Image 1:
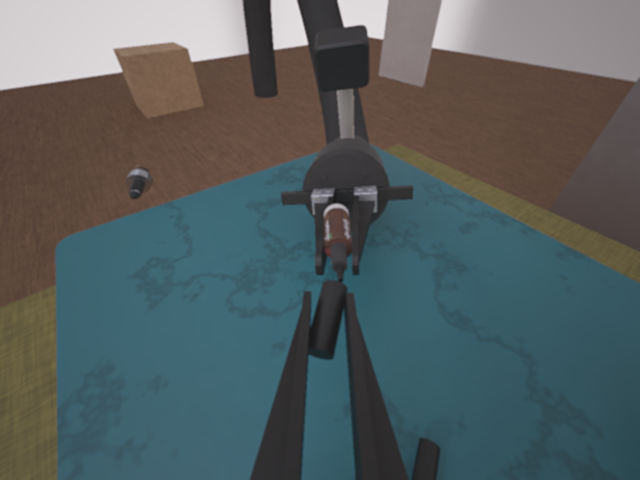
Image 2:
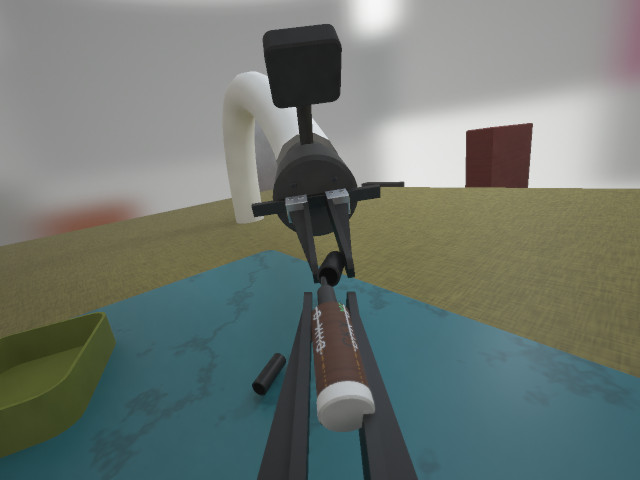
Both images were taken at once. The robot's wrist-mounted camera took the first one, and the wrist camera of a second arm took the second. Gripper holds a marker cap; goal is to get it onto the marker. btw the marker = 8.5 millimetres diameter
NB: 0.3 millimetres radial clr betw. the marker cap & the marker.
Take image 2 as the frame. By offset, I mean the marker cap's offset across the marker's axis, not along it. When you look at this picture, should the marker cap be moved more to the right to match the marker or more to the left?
left
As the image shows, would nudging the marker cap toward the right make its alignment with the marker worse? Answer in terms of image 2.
Yes
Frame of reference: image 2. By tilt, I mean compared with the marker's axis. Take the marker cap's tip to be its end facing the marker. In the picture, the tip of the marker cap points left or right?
left
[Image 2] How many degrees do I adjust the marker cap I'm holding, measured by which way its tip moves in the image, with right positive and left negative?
12°
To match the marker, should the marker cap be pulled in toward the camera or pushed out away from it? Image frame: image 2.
Pulled in
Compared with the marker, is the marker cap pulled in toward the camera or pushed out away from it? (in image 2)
Pushed out
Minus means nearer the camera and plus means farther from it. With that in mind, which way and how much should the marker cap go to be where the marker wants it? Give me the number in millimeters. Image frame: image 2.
-1.1 mm
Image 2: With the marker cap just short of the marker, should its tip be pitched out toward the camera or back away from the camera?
Back away from the camera
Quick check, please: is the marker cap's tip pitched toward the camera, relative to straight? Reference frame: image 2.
Yes
